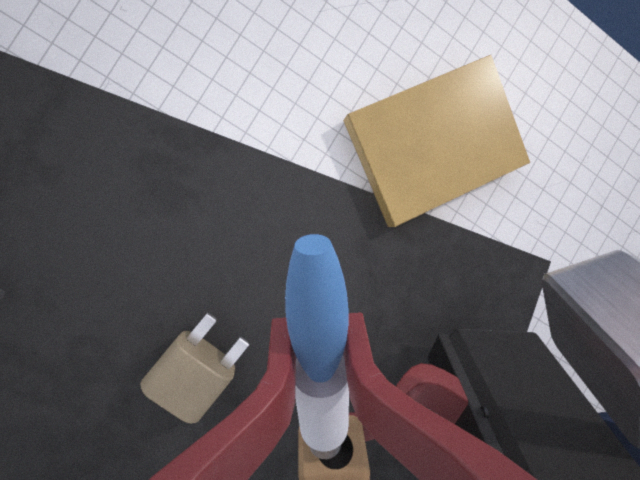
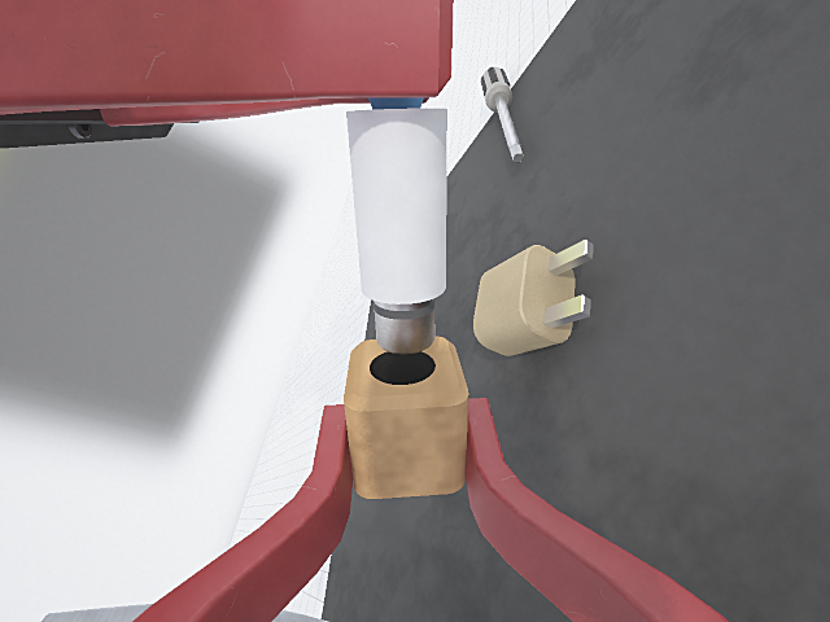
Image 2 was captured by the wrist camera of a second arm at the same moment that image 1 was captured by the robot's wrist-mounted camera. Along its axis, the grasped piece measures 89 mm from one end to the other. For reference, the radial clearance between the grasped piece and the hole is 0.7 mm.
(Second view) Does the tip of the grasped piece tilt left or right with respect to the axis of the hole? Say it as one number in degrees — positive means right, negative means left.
0

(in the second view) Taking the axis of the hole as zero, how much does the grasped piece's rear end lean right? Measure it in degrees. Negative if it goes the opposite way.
0

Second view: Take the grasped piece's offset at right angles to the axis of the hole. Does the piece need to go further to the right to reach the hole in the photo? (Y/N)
N

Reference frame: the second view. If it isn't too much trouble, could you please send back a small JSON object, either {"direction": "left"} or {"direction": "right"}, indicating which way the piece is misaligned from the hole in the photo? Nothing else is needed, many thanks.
{"direction": "right"}

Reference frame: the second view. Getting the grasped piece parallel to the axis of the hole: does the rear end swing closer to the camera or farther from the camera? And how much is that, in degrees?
0°

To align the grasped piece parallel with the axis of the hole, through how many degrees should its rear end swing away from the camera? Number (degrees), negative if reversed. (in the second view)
0

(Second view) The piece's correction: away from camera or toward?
Toward the camera.
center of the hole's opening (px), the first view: [335, 448]
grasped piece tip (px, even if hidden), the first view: [325, 441]
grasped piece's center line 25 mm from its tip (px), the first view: [322, 404]
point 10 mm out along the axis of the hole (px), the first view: [334, 435]
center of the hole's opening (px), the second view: [402, 365]
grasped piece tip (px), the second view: [405, 339]
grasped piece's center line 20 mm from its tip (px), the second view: [402, 248]
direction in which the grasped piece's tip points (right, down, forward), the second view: [0.02, 0.91, 0.42]
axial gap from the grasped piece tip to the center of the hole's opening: 4 mm
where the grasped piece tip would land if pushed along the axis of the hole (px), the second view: [406, 356]
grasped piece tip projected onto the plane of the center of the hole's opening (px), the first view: [325, 446]

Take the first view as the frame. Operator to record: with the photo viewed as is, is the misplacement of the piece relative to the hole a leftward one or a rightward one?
Leftward

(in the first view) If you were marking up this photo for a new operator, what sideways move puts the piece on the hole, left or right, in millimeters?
Right, 4 mm
